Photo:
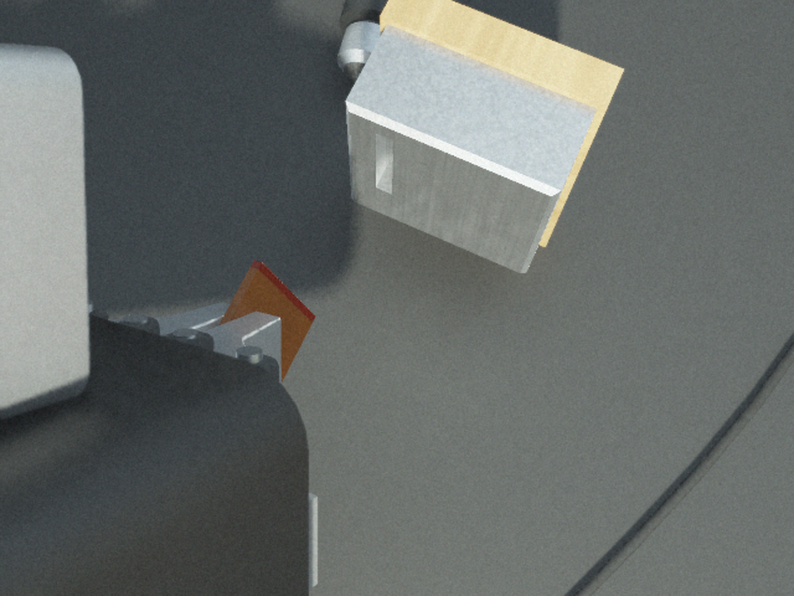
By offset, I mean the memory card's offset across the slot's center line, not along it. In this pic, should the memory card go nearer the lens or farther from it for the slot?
Nearer

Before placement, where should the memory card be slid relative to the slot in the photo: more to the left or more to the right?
It should be slid more to the right.
